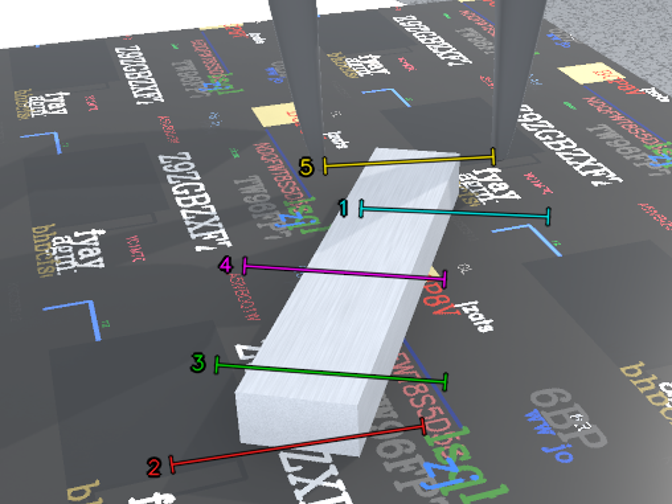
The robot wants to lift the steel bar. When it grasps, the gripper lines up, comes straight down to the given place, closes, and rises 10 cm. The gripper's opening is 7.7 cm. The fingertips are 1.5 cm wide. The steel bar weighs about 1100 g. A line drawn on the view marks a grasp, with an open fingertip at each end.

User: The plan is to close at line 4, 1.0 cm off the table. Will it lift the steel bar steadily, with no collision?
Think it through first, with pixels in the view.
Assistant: Open fingertips: [244, 265] and [444, 279]
Way in: clear.
The fingers overlap it by 0.9 cm from their tips.
Width at the pads: 3.8 cm
Once gripped, the pads press on it head-on.
Weight: about 1100 g
Center of mass: [369, 272], 0.2 cm horizontally from the middle of where it's gripped
The pads can hold that.
Answer: Yes.
